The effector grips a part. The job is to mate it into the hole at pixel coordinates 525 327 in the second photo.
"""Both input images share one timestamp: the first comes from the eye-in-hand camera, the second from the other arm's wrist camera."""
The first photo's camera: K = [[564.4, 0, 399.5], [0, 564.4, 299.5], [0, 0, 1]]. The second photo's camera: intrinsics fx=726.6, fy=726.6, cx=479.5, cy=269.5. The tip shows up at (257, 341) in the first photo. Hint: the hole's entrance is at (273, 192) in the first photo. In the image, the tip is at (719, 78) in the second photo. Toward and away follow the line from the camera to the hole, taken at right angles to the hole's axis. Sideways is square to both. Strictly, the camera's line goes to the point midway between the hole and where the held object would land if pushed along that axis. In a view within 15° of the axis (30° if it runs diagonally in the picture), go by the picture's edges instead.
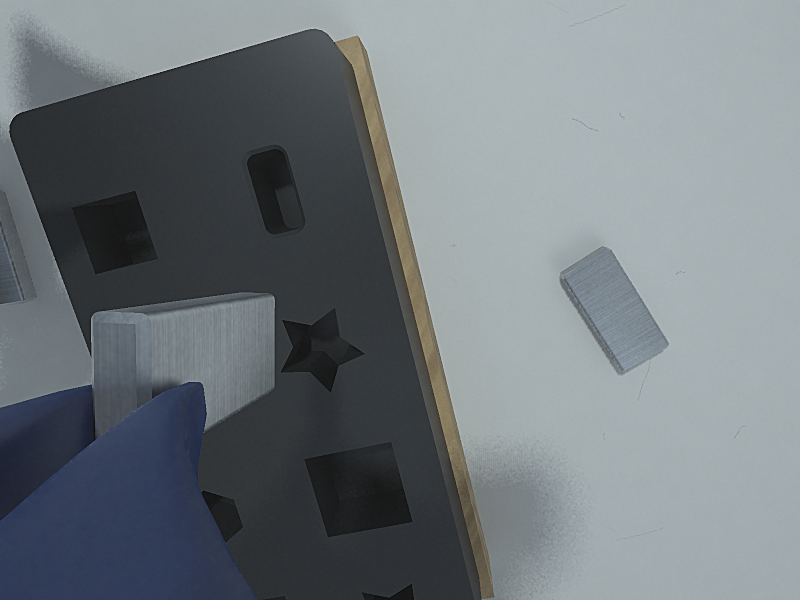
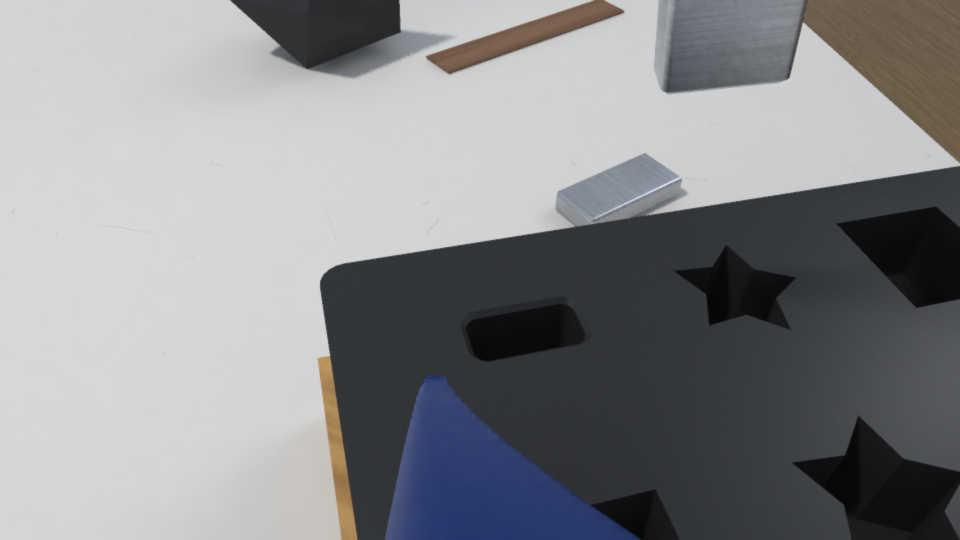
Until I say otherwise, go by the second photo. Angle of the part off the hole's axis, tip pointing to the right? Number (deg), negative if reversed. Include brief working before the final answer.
Tip at (719, 78)
10 mm back along its center line: (728, 15)
If it were straight, that would be at (737, 11)
The difference has a component of 8.6 px to the left
At about 7.63 px/mm, that's 8.6 / 7.63 = 1.1 mm
Its tail end leans asin(1.1 / 10) = 6° that way, so its tip points to the right
So: 6
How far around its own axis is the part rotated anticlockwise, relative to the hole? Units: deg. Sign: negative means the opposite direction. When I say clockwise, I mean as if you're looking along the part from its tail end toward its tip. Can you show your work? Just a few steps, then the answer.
Across its tip, its midline runs from (664, 84) to (774, 72)
Matched to the hole, that would run from (668, 91) to (769, 64)
So it's rolled about 14° clockwise
So: -14
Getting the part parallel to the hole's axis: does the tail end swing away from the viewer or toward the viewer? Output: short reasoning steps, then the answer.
Tip at (719, 78)
10 mm back along its center line: (728, 15)
If it were straight, that would be at (737, 11)
The difference has a component of 3.7 px toward the viewer
At about 3.08 px/mm, that's 3.7 / 3.08 = 1.2 mm
Its tail end leans asin(1.2 / 10) = 7° that way, so its tip points away from the viewer
So: Away
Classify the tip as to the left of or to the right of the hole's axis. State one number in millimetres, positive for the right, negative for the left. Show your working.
Tip at (719, 78), hole at (525, 327)
Gap along the axis ≈ 44.7 mm
Pushed straight in, it lands at (659, 293)
Its miss has a component of 124.7 px to the right
Scale that way ≈ 5.54 px/mm
Offset = 124.7 / 5.54 = 22.5 mm
So: 22.5
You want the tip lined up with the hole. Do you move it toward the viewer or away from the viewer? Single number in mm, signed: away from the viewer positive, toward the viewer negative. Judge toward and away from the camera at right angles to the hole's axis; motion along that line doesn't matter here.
-15.1
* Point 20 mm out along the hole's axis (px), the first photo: (247, 195)
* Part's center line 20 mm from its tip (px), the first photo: (203, 360)
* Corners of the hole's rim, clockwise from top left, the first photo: (243, 156), (281, 146), (303, 227), (266, 236)
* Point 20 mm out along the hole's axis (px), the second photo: (534, 243)
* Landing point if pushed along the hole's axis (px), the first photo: (311, 292)
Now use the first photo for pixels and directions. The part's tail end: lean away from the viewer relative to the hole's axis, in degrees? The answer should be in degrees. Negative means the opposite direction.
1
